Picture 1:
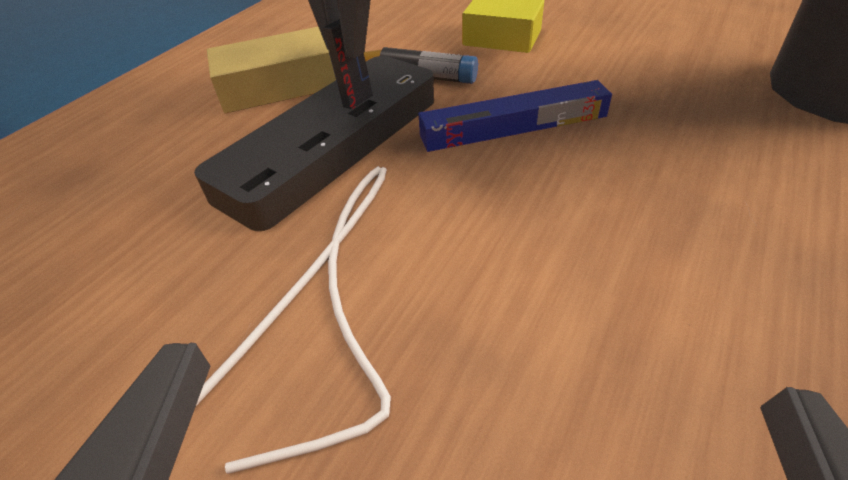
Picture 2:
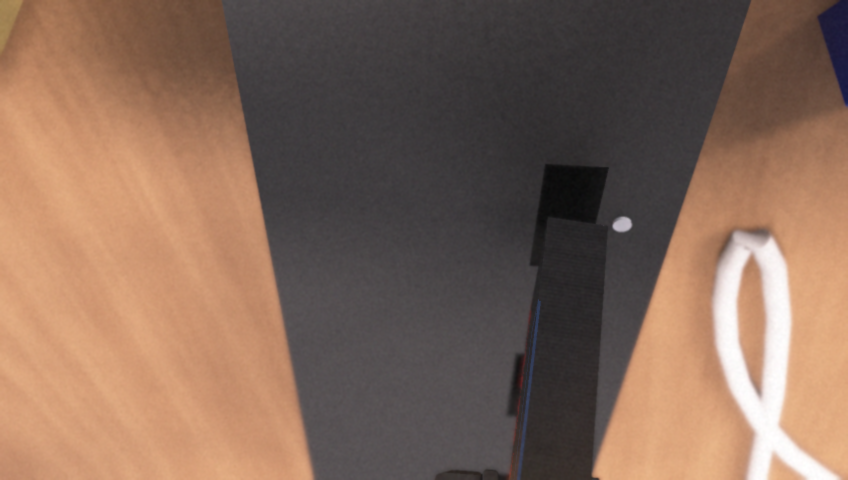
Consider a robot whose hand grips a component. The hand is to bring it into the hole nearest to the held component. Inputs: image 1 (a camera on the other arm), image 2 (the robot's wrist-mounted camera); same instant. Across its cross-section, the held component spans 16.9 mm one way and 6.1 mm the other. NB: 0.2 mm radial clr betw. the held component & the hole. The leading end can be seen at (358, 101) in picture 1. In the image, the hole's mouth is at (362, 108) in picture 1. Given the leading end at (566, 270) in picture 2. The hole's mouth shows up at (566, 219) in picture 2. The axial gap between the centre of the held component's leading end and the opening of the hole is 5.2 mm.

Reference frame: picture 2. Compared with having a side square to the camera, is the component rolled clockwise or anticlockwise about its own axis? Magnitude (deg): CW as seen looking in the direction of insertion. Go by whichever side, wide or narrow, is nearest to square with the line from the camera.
5° clockwise
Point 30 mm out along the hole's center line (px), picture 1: (354, 54)
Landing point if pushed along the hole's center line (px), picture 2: (564, 234)
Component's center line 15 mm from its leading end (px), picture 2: (554, 387)
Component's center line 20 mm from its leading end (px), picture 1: (349, 65)
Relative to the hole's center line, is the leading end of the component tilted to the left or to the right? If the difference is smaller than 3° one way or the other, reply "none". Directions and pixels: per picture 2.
Right
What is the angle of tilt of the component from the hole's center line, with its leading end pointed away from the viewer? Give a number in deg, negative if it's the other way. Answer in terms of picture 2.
1
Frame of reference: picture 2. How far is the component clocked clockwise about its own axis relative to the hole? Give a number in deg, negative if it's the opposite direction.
1
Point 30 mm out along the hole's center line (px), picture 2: (576, 470)
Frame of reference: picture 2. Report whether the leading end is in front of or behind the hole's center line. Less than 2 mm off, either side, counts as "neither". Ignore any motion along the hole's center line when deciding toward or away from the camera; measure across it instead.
Behind
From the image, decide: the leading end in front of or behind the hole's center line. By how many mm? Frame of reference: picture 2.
2 mm behind
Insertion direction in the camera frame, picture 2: [0.07, -0.77, 0.63]
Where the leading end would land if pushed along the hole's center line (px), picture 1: (359, 110)
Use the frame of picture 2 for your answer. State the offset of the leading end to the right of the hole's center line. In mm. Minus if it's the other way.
0
